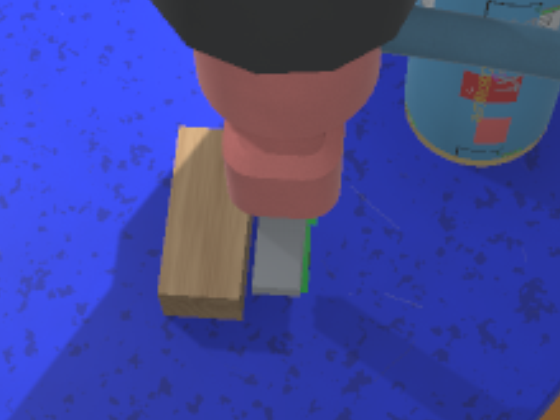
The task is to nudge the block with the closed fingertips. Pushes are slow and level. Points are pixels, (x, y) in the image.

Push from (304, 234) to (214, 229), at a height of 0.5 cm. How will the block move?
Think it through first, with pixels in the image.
In the image, it goes mostly left.
The center of mass is at (210, 222). Projected to the push's height, it's at (211, 229).
The push's line passes through the center of mass.
Pushing left, through the center of mass, slides it with almost no turn.
Answer: It slides along with almost no turn.
